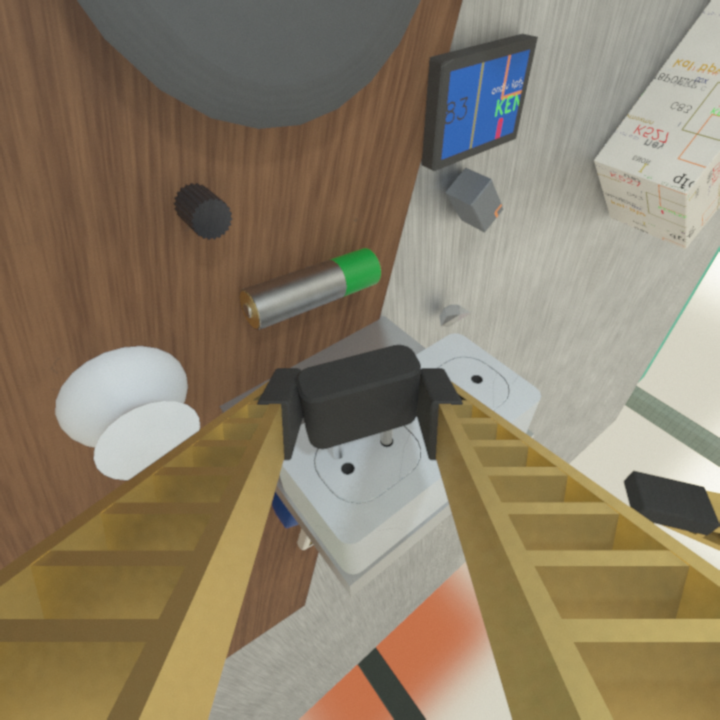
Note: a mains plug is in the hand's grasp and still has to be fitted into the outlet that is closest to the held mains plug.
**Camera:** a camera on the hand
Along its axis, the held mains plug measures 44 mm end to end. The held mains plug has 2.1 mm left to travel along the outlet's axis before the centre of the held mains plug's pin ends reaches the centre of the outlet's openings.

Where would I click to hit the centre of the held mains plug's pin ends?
(362, 447)

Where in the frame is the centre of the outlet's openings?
(367, 454)

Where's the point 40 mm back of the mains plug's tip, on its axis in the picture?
(359, 378)

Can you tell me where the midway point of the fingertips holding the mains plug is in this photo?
(360, 393)

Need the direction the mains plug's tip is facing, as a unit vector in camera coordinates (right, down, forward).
[0.03, 0.69, 0.73]

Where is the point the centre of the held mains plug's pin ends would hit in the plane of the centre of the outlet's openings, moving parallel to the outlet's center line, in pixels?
(363, 450)

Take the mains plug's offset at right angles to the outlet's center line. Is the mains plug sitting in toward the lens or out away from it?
out

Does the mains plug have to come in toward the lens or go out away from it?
in

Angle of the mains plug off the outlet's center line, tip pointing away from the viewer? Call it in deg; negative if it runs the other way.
0.5

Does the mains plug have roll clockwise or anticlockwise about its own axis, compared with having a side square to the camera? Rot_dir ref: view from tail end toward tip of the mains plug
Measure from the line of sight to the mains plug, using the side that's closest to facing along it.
anticlockwise

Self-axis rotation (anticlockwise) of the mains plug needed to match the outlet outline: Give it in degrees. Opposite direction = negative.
19.8

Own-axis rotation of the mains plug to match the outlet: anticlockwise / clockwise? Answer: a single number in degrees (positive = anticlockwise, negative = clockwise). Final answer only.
19.8

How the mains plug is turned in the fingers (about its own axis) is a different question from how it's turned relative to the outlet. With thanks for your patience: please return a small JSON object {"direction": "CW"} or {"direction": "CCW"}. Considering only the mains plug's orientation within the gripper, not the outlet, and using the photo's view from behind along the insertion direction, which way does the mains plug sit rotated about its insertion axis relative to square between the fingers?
{"direction": "CCW"}
